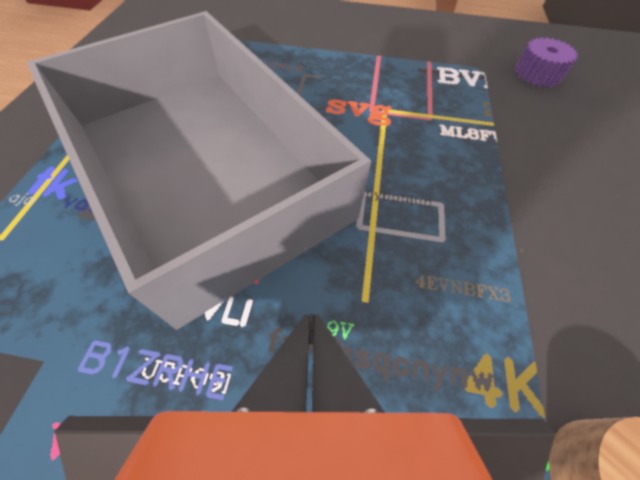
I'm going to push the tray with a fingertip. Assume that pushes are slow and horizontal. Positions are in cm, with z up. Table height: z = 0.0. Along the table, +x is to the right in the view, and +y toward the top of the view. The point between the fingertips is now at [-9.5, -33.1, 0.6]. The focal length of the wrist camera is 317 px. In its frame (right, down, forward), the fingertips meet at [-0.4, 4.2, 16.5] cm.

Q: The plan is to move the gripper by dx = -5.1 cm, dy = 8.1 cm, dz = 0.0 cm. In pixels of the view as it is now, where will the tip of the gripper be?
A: [234, 197]

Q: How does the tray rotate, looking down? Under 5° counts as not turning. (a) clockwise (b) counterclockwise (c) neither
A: c
